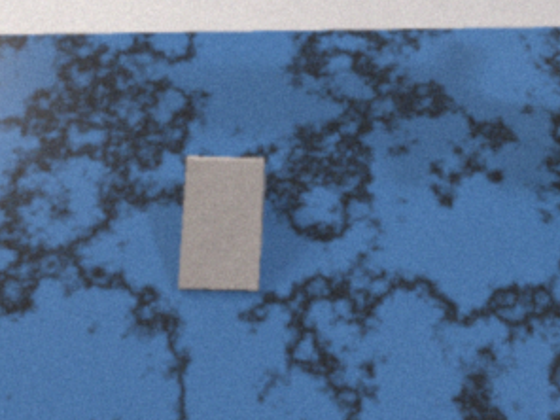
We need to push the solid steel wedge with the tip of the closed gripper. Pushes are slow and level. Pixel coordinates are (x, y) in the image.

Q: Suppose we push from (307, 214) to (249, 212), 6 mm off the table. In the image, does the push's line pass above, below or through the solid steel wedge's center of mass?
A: Through it

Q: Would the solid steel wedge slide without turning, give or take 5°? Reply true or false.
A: true
